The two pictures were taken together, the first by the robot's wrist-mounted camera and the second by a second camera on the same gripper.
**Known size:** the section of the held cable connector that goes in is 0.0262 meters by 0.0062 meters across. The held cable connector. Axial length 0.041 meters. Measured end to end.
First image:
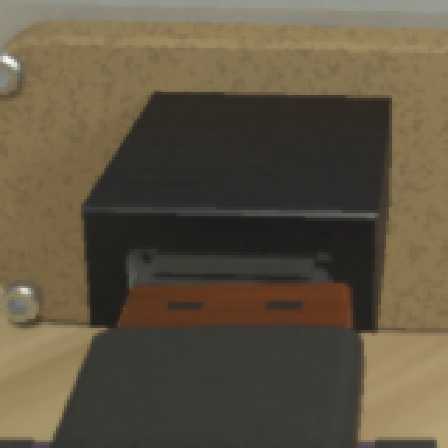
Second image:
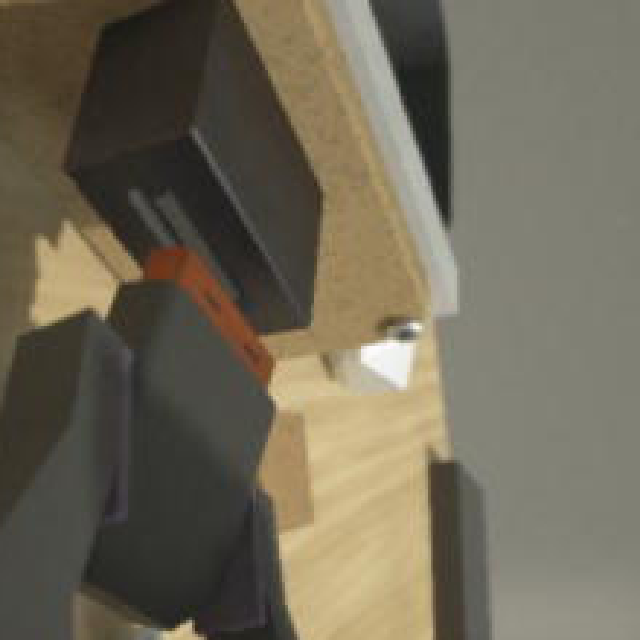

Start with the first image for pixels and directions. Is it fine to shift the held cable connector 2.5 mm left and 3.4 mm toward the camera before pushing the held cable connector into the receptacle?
Not yet. That move goes the wrong way. Swing the held cable connector's back end 4 degrees left and 10 degrees toward the camera, pivoting on its tip. Shift the held cable connector 2.5 mm left and 3.4 mm away from the camera. Then push it straight in.
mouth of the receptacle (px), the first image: (230, 273)
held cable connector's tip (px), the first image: (242, 300)
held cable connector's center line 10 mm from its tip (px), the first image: (222, 389)
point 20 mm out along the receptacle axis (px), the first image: (180, 423)
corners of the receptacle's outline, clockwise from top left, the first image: (126, 249), (333, 253), (333, 297), (129, 293)
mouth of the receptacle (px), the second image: (197, 257)
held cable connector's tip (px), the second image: (218, 310)
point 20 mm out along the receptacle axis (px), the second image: (174, 384)
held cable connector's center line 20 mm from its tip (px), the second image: (171, 446)
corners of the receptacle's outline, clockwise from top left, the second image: (124, 192), (171, 178), (259, 312), (217, 320)
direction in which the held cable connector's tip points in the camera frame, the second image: [0.31, -0.89, 0.33]
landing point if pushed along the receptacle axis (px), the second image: (224, 269)
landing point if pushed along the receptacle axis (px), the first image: (256, 257)
